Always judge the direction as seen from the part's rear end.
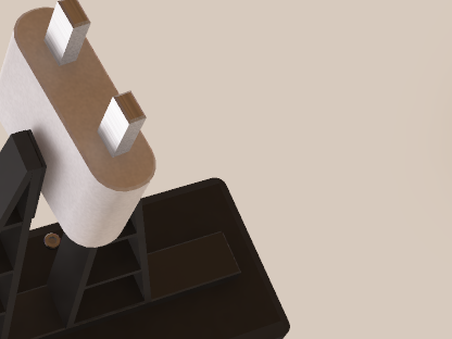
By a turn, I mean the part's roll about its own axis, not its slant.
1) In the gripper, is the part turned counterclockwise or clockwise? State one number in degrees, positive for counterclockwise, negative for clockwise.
-7
